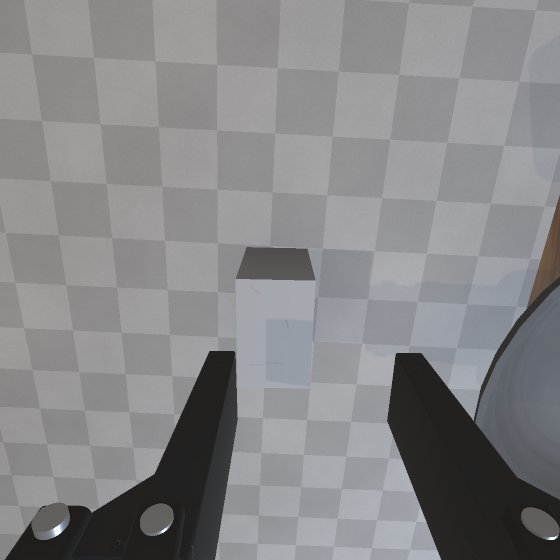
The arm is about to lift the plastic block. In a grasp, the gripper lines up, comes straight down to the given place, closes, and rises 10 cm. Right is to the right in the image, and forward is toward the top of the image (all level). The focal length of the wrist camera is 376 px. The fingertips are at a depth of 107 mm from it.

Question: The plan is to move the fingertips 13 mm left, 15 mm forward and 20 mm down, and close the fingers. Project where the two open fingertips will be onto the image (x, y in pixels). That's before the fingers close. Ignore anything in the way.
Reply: (202, 310) and (339, 311)

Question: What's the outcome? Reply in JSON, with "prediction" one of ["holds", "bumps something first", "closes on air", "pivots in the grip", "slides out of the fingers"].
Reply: {"prediction": "closes on air"}
